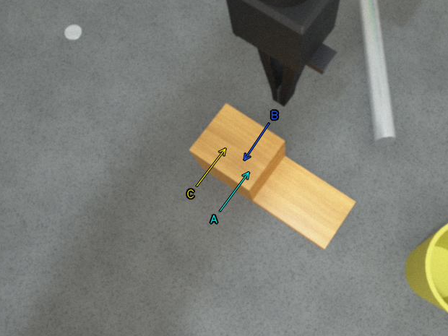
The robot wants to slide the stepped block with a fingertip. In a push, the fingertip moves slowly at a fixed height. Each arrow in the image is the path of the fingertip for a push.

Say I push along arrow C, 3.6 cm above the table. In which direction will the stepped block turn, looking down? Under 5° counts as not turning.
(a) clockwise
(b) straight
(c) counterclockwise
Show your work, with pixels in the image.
The push goes from (196, 186) to (225, 148).
In the image, it goes mostly up.
The center of mass is at (255, 166). Projected to the push's height, it's at (253, 160).
The push's line passes left of the center of mass.
Pushing up, left of the center of mass, turns it clockwise.
Answer: a
